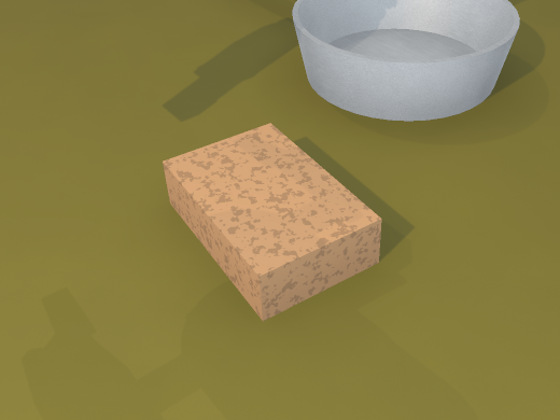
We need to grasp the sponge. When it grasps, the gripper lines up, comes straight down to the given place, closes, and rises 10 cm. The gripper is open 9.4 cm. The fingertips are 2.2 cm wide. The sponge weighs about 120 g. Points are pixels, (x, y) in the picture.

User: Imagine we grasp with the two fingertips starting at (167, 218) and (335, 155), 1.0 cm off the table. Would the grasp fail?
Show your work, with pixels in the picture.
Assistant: Way in: clear.
The fingers overlap it by 1.6 cm from their tips.
Width at the pads: 6.0 cm
Once gripped, the pads press on it head-on.
Weight: about 120 g
Center of mass: (267, 210), 2.4 cm horizontally from the middle of where it's gripped
The pads can hold that.
Answer: No
